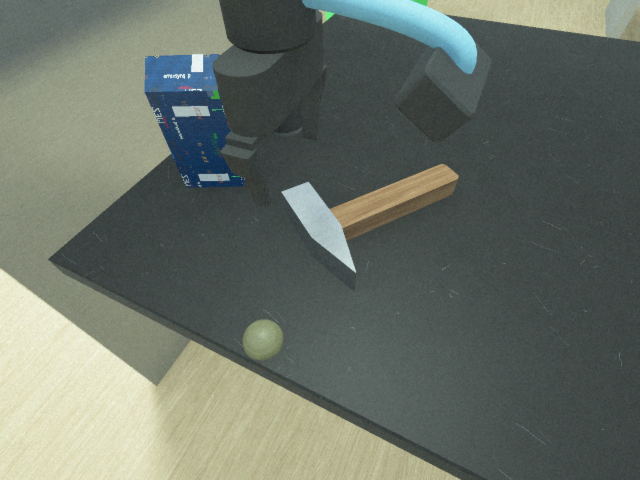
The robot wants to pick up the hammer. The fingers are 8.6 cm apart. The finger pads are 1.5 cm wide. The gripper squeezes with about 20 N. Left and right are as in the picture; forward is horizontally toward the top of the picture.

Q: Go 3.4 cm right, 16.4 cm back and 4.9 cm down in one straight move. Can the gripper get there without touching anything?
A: Yes
